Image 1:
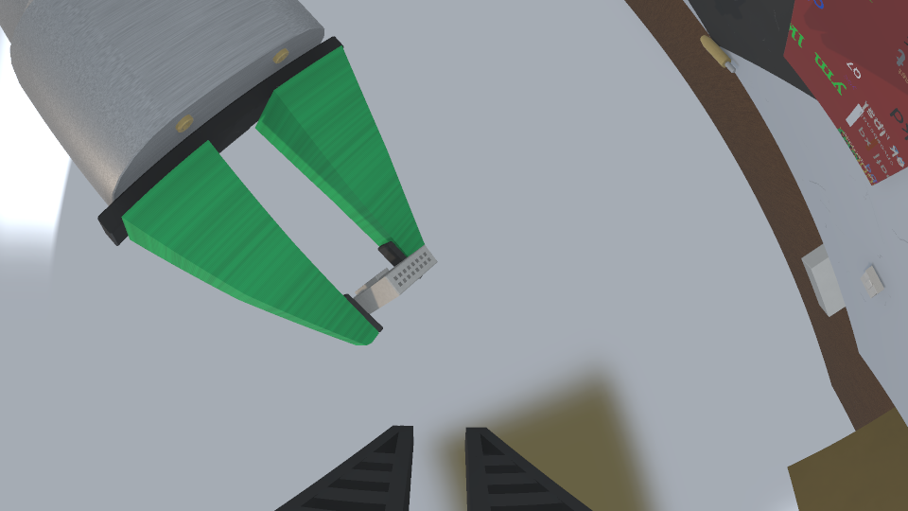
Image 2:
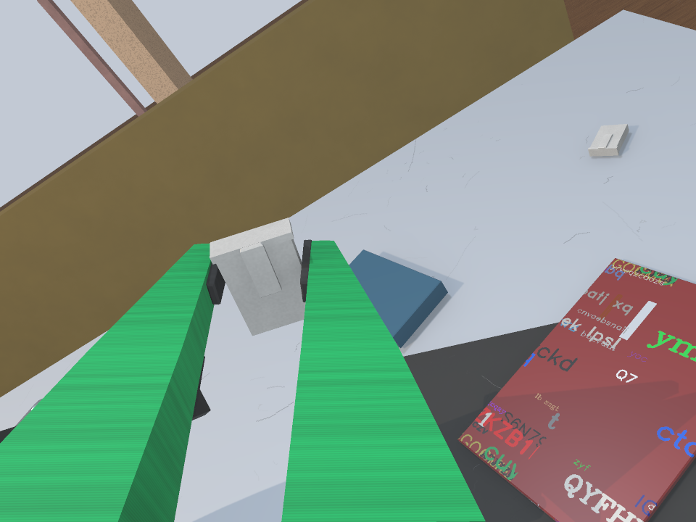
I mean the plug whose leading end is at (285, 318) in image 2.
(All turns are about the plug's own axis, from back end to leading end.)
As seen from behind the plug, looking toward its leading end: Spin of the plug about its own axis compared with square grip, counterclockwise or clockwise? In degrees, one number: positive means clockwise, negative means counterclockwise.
-12

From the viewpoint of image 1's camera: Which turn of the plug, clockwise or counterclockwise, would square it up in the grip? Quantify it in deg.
counterclockwise, 12°

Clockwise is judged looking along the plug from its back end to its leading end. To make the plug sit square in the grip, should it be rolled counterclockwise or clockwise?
clockwise

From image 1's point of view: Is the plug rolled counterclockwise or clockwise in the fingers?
clockwise
